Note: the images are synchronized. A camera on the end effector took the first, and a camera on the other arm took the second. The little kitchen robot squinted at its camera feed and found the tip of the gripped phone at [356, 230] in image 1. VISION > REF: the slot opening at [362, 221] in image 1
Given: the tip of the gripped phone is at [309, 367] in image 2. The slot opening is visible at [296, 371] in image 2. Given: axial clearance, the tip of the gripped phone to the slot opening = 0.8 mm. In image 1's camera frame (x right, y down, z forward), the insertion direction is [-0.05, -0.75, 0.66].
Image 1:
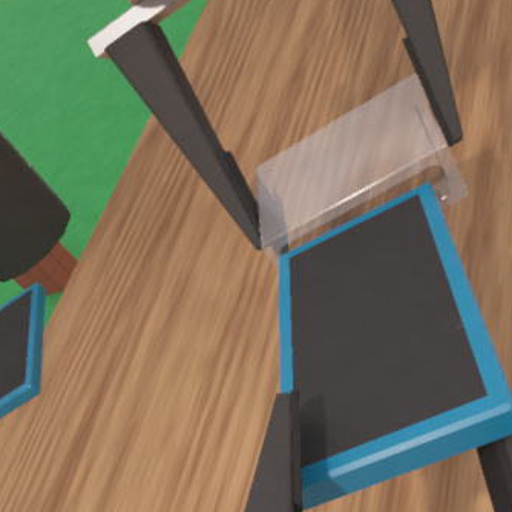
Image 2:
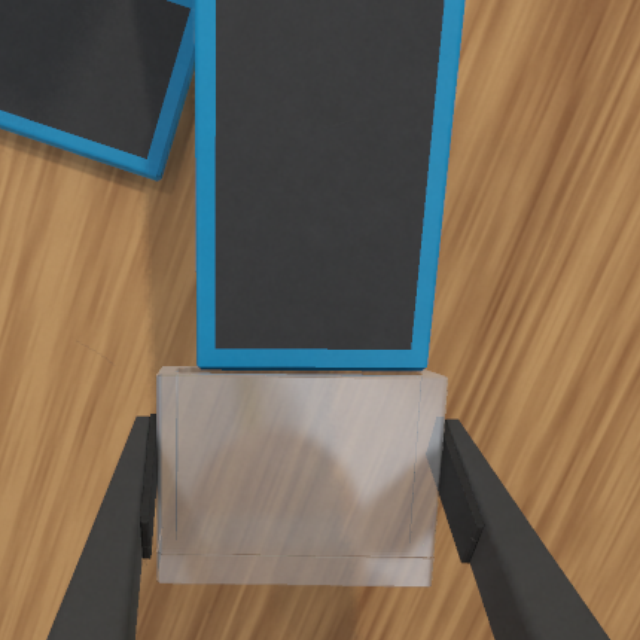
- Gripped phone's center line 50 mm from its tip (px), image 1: [372, 319]
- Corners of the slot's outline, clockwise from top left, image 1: [277, 249], [438, 162], [453, 192], [295, 275]
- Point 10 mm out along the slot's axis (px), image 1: [367, 241]
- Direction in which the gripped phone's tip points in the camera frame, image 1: [0.01, -0.66, 0.75]
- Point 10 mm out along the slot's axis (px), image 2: [298, 325]
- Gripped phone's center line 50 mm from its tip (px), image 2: [321, 123]
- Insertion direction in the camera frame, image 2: [-0.01, 0.98, 0.21]
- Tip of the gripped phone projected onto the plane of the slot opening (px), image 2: [309, 370]
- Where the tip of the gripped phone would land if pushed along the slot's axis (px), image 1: [355, 228]
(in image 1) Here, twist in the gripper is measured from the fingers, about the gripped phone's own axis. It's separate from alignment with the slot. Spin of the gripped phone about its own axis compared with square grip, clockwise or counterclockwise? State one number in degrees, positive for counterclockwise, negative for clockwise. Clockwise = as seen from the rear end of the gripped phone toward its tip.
27
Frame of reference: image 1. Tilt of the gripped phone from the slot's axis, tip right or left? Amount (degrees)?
Right, 1°
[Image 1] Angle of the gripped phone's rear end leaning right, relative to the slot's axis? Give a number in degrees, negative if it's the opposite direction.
-1
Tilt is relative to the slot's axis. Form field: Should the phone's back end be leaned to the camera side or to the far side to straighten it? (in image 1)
The back end should be leaned 8° to the far side.
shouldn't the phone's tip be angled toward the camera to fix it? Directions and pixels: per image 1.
yes
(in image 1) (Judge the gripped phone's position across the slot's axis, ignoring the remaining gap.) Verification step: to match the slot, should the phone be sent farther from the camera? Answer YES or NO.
NO
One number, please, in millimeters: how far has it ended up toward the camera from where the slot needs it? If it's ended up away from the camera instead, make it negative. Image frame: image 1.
-2 mm
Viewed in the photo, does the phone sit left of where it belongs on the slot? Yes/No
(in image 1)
Yes
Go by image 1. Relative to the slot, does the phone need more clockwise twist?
No.
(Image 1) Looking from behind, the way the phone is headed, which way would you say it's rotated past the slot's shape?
Clockwise.
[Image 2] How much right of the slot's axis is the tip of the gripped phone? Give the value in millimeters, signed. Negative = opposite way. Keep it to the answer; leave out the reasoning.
3
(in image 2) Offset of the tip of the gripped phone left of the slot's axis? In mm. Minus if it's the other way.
-3
